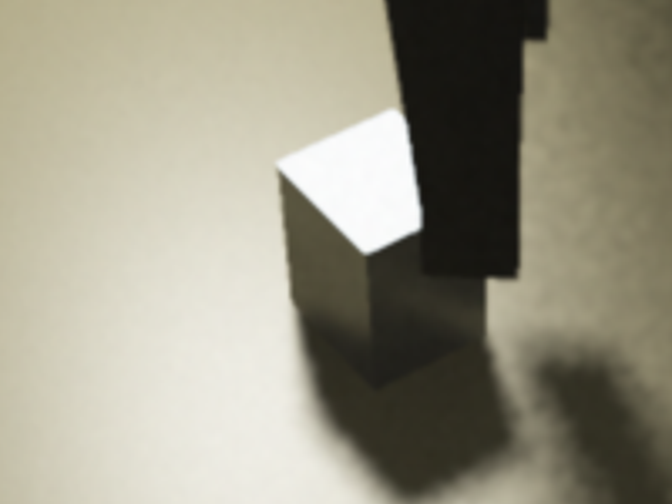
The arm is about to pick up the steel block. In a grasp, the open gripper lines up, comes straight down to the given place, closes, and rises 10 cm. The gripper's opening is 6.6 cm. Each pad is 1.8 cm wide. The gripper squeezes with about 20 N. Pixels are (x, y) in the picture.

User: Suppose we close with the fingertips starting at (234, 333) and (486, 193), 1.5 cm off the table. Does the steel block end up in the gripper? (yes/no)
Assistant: yes
